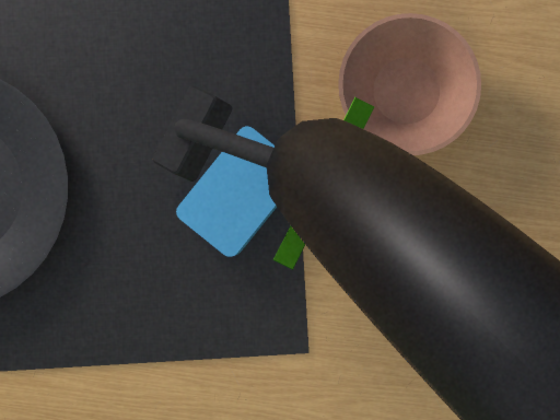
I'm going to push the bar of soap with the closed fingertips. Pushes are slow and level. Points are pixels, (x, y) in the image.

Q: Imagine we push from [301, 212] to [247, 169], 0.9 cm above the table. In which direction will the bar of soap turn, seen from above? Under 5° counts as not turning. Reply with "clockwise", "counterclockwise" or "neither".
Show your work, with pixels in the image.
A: In the image, it goes mostly left.
The center of mass is at [240, 191].
The push's line passes above the center of mass.
Pushing left, above the center of mass, turns it counterclockwise.
Answer: counterclockwise
